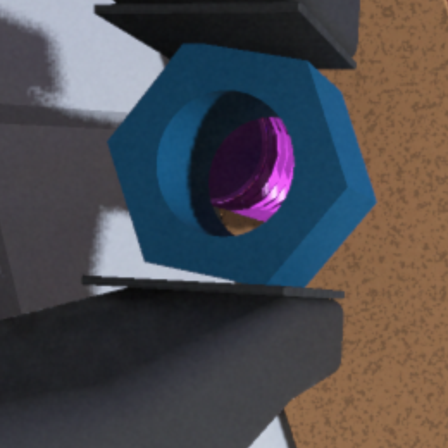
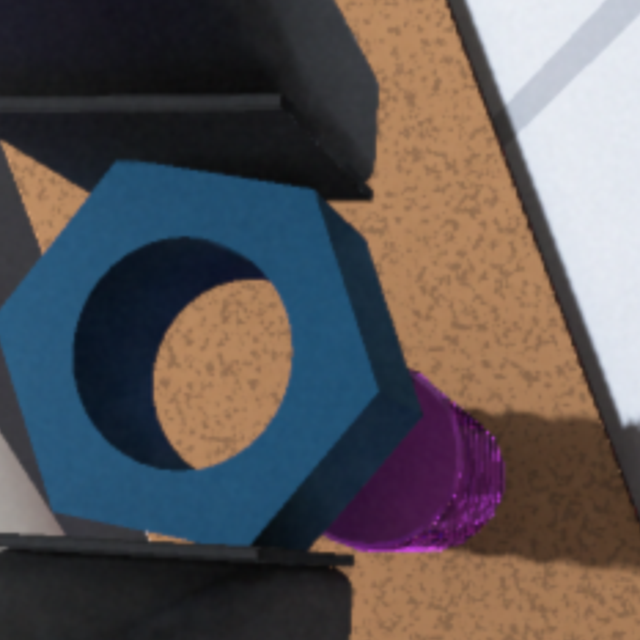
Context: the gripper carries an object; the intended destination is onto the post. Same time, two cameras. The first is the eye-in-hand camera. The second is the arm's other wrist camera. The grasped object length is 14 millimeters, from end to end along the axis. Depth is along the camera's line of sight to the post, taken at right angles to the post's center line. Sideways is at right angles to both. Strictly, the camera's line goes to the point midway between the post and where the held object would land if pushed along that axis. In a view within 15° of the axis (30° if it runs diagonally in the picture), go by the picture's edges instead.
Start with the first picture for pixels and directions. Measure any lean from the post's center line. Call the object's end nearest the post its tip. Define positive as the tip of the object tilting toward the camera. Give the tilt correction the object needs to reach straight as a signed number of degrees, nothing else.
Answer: 5

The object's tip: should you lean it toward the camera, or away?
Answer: toward

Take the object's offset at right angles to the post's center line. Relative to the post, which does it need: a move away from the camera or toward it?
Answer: away

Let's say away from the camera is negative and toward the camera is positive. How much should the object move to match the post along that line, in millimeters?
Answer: -11 mm
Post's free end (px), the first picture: (213,145)
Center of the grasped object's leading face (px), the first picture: (268,181)
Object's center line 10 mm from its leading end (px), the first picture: (236,168)
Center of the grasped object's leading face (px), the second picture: (249,382)
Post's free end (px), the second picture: (369,454)
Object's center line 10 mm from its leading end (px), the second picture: (200,362)
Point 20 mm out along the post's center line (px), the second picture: (311,434)
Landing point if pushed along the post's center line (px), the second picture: (257,386)
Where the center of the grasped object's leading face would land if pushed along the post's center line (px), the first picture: (276,184)
